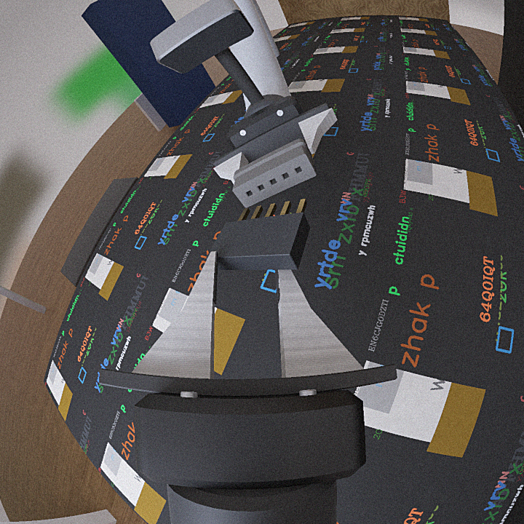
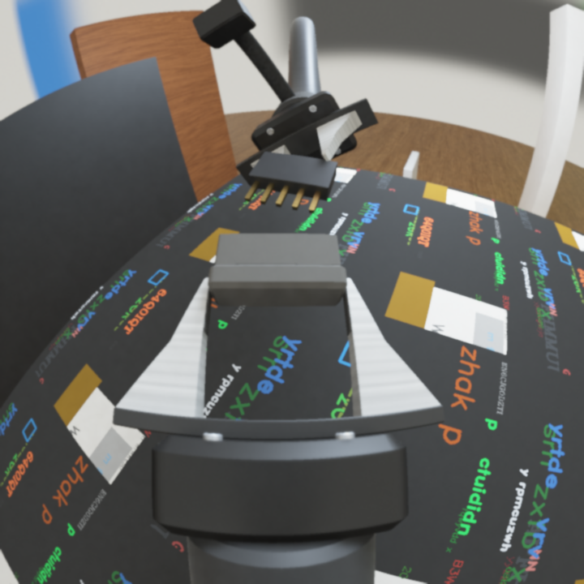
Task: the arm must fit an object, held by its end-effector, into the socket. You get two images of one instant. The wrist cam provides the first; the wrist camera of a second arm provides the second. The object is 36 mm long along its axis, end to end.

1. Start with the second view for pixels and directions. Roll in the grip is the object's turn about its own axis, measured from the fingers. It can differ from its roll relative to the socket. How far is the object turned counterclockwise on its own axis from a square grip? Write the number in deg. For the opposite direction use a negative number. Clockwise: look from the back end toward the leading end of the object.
30

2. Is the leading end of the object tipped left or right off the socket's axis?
Left

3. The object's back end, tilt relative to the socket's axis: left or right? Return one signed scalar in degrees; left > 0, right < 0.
-19

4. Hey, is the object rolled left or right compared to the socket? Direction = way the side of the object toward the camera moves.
Left
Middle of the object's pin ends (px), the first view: (273, 205)
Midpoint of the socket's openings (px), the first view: (273, 182)
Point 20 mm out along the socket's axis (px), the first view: (273, 200)
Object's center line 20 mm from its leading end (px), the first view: (260, 234)
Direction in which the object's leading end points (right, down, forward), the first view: [0.32, -0.78, 0.54]
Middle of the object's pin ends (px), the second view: (278, 205)
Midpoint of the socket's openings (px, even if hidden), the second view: (277, 245)
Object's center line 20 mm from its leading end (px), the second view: (291, 179)
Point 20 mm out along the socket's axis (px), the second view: (278, 210)
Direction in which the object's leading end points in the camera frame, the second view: [-0.30, 0.84, -0.44]
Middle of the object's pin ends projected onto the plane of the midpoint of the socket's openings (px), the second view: (277, 245)
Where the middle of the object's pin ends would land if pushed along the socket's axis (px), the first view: (273, 182)

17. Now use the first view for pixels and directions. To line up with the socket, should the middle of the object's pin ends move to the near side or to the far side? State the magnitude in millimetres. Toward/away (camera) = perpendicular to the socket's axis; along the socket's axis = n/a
0 mm
